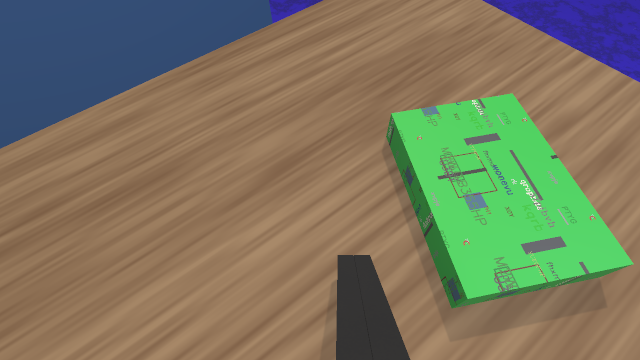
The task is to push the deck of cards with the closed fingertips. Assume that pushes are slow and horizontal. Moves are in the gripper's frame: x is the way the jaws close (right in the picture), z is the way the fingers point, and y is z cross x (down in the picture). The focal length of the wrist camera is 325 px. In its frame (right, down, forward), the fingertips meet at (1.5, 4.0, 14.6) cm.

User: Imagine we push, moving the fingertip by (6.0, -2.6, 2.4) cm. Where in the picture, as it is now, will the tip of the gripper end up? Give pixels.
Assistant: (471, 197)

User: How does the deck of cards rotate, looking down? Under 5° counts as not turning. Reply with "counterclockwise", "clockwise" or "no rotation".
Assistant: no rotation
